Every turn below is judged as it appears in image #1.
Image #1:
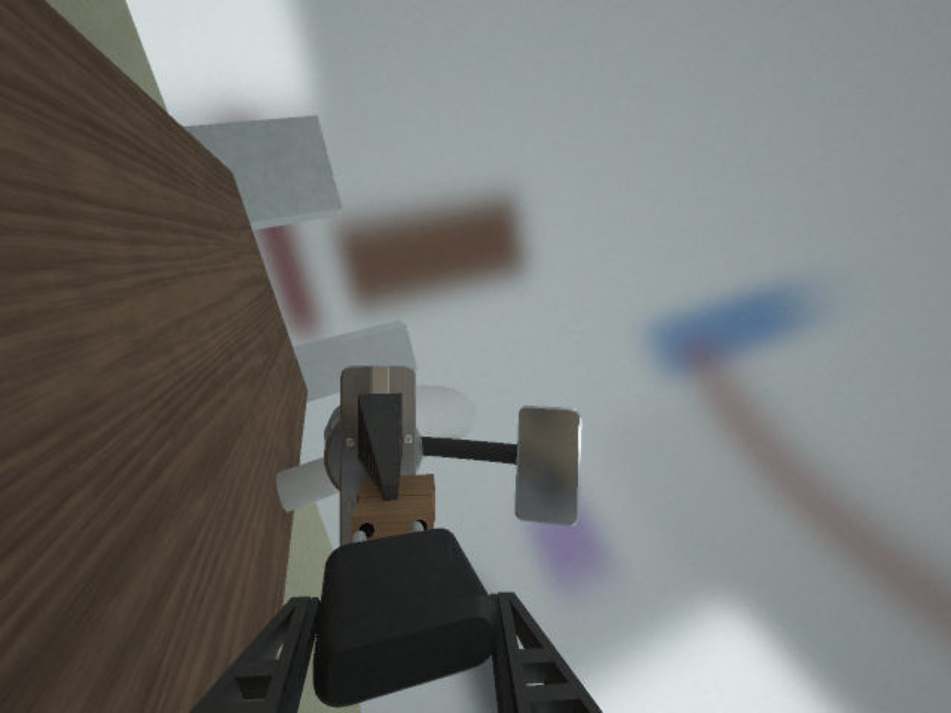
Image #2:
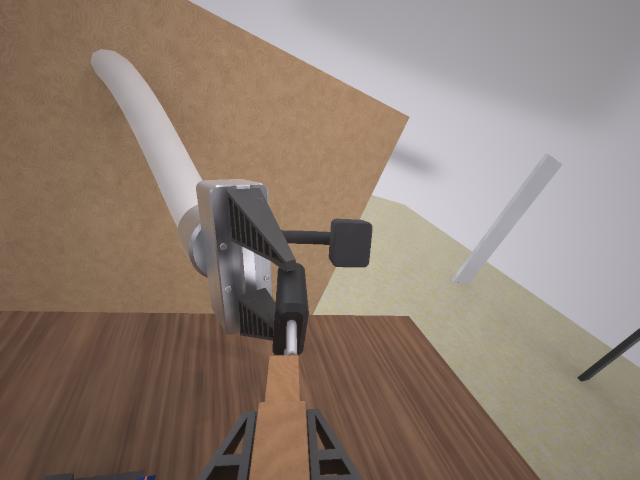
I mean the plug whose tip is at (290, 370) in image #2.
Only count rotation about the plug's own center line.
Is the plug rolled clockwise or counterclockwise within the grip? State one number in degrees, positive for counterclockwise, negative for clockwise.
5.5
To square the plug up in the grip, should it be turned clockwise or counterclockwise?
Clockwise
